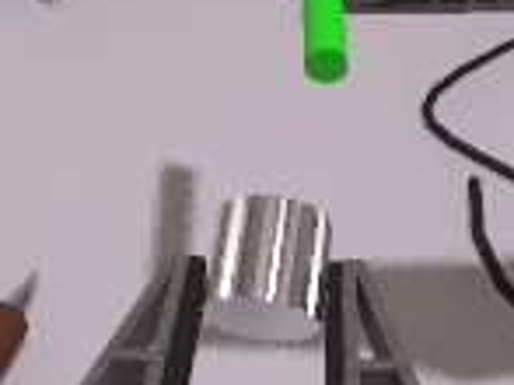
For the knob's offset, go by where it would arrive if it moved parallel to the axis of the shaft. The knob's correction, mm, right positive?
7.6 mm
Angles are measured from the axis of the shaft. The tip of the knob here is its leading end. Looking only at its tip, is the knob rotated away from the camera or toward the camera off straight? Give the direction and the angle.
Toward the camera, 14°
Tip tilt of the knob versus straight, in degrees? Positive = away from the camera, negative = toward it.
-14°
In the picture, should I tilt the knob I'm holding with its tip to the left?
Yes
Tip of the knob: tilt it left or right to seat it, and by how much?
Left by 8°
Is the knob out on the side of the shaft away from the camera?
Yes
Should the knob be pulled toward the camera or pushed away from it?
pulled
